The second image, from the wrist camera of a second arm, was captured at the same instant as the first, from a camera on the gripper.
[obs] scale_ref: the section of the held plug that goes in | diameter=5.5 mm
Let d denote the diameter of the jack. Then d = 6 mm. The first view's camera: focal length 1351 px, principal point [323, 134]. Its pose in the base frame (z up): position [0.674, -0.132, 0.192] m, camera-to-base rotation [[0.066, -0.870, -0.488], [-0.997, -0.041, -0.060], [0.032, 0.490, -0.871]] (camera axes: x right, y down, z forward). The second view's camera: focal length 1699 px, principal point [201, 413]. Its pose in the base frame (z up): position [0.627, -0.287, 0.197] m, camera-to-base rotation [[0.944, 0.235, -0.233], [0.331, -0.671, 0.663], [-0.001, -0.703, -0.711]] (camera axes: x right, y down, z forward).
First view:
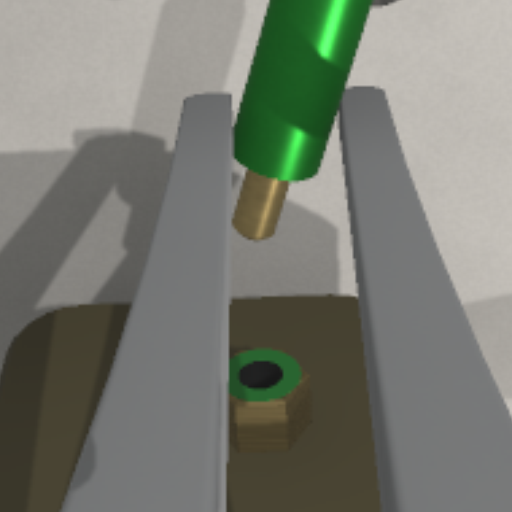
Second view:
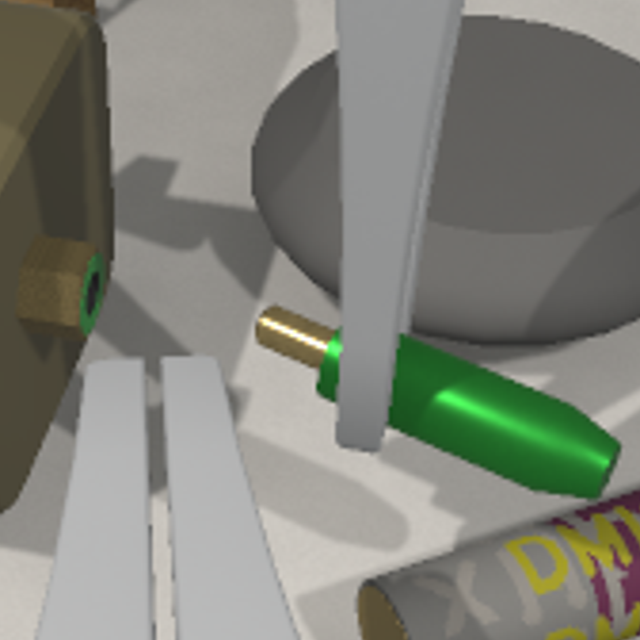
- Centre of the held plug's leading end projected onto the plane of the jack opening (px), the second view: [92, 294]
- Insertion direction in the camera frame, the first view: [0.03, 0.87, 0.49]
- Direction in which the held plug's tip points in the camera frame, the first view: [-0.27, 0.86, 0.44]
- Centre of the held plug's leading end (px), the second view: [262, 322]
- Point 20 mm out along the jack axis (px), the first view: [252, 248]
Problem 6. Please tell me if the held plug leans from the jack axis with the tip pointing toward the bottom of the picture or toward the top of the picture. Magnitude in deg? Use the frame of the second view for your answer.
13° up
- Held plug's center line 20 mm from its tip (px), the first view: [293, 90]
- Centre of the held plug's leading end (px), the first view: [251, 231]
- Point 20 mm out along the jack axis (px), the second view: [243, 318]
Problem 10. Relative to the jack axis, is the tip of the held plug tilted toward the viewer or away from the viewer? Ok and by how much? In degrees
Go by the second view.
12° away
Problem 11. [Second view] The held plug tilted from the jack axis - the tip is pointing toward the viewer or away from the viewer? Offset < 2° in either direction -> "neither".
Away
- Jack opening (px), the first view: [260, 374]
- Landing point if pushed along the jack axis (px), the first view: [260, 374]
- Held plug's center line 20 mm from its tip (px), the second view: [403, 383]
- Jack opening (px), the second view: [92, 293]
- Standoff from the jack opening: 22.5 mm
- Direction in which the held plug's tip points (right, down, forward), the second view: [-0.85, -0.39, 0.35]
